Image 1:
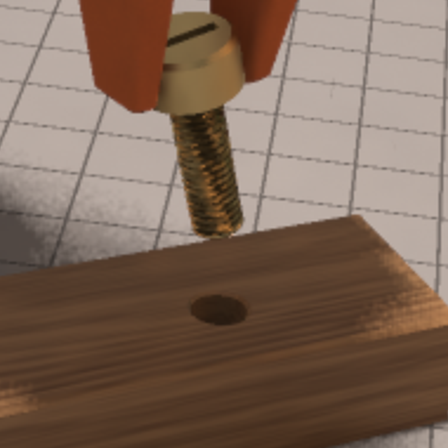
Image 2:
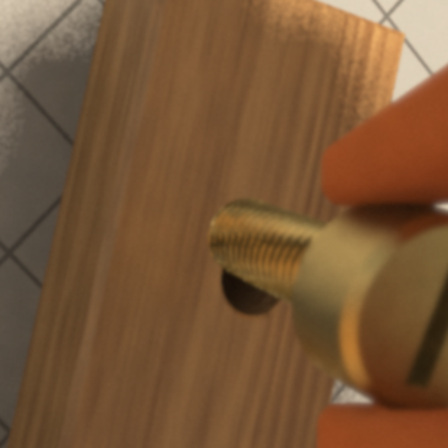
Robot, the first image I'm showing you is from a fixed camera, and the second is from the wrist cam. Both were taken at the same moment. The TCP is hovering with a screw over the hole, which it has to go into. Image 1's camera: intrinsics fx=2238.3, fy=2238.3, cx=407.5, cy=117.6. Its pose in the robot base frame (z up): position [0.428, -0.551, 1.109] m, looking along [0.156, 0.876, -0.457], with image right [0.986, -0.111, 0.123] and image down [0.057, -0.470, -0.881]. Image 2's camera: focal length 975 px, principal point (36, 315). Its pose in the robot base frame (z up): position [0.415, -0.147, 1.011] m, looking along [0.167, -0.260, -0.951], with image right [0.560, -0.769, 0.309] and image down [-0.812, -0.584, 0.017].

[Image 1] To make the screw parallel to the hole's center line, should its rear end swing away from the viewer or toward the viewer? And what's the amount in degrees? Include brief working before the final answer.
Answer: If it were straight, the screw would be seen about 60° from end-on
It's seen about 54° from end-on
Its rear end leans 60 - 54 = 6° toward the viewer, so its leading end points away from the viewer
=> Away, 6°
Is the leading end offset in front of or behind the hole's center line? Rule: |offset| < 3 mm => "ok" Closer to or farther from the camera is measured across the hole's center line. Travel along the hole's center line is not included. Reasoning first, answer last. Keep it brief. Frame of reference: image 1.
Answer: Image 1: leading end at (217, 224), hole at (219, 307)
Image 2: leading end at (241, 235), hole at (256, 279)
Let g be the gap along the axis, d the offset away from image 1's camera, and s the offset to the right in image 1
s ≈ -1.8 mm
In image 1 it looks 15.2 mm out along the axis: 0.84 g + 0.54 d = 15.2
In image 2 it looks -1.7 mm out along the axis: 0.51 g - 0.63 d + 0.59 s = -1.7
Solving: g = 11.5 mm, d = 10.3 mm
=> Behind
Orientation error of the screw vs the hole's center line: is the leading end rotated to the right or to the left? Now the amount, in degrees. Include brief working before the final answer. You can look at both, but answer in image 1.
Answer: Leading end at (217, 224)
30 mm back along its center line: (192, 89)
If it were straight, that would be at (232, 80)
The difference has a component of 37.8 px to the left
At about 5.65 px/mm, that's 37.8 / 5.65 = 6.7 mm
Its rear end leans asin(6.7 / 30) = 13° that way, so its leading end points to the right
=> Right, 13°
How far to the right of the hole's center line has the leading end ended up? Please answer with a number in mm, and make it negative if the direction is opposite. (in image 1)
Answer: -1.8
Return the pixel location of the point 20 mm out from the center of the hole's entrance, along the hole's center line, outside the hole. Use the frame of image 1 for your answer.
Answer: (229, 213)
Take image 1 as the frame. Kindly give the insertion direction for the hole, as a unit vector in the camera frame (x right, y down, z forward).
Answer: [-0.12, 0.88, 0.46]
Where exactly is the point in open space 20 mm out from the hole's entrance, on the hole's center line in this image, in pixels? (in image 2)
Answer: (340, 276)
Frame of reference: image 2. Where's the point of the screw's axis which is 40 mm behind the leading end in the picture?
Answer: (434, 316)
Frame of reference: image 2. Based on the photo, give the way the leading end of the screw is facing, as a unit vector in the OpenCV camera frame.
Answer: [-0.24, -0.26, 0.93]
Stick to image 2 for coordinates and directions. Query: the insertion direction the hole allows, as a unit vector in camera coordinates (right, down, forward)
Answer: [-0.31, -0.02, 0.95]
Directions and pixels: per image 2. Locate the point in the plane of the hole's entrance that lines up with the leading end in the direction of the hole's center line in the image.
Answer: (199, 240)
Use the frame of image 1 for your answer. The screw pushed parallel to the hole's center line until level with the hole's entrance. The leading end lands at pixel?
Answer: (212, 277)
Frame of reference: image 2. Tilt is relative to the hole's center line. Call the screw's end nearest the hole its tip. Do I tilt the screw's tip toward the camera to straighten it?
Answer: Yes.
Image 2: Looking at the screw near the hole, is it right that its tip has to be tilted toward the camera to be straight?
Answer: Yes
